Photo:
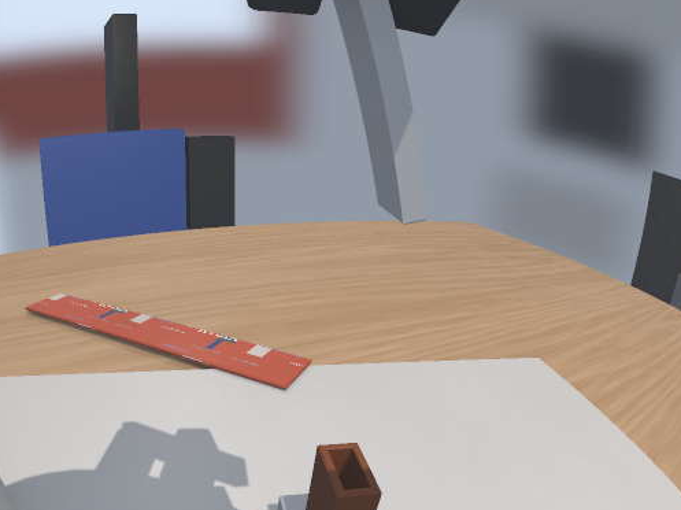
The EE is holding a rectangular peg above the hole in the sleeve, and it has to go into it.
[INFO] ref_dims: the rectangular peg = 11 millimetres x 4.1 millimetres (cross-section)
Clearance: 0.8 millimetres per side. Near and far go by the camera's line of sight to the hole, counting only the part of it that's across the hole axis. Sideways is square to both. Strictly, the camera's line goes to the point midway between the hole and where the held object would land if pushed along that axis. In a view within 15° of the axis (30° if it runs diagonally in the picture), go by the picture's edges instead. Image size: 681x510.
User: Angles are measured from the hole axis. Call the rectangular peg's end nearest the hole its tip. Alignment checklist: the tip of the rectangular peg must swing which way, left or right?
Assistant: left
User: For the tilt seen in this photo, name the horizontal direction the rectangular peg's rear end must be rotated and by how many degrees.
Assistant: Right, 13°
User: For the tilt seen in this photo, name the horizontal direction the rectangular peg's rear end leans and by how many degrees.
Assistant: Left, 13°
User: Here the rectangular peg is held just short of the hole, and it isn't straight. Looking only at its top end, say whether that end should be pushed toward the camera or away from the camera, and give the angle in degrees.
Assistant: Away from the camera, 12°
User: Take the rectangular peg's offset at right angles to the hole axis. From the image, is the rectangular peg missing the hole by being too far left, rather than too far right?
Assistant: No
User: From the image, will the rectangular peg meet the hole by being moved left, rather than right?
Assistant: Yes
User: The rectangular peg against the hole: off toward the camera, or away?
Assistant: away
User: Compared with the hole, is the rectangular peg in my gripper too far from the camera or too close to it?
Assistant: It's too far from the camera.
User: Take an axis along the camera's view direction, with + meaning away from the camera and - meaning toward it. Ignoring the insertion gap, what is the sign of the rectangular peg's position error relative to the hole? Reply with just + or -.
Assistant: +
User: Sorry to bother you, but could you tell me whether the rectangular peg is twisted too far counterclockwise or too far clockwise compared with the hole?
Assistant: Clockwise
